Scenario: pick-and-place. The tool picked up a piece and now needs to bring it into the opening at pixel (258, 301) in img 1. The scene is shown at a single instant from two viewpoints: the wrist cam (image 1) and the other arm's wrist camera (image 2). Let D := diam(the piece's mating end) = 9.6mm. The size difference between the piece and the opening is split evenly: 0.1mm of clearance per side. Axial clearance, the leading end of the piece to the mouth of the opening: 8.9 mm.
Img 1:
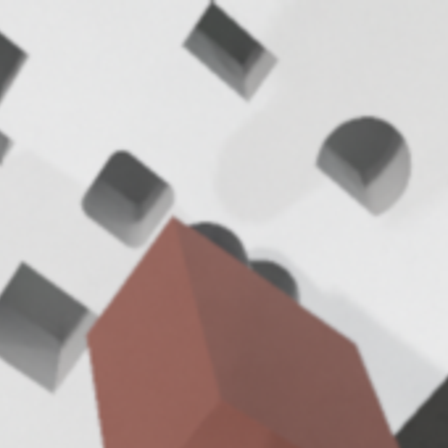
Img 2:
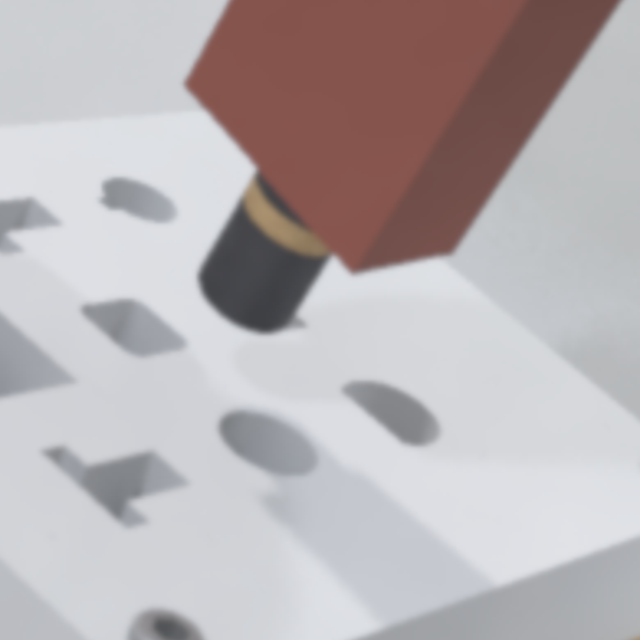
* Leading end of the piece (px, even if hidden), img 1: [202, 263]
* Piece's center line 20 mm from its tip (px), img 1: [230, 363]
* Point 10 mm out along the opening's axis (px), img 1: [263, 336]
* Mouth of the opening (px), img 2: [268, 443]
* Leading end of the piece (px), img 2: [243, 298]
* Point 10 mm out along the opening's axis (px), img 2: [307, 354]
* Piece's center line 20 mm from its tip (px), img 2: [343, 132]
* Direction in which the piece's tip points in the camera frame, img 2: [-0.53, 0.59, 0.61]
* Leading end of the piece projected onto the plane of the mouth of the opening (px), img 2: [210, 377]
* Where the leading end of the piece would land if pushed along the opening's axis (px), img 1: [201, 234]

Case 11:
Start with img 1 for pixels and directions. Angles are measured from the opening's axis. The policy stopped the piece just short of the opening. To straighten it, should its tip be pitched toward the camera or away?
Its tip should be pitched away from the camera.

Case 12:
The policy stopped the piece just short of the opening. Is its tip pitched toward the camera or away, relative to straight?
Its tip is pitched toward the camera.

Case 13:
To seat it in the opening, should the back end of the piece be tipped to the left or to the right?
left

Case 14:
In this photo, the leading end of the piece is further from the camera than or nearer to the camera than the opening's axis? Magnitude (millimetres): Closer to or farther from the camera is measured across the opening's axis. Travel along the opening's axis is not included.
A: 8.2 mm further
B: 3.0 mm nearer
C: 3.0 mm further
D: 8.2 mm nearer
D

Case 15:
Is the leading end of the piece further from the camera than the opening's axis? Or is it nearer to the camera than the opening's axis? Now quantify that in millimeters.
Nearer, 8.2 mm
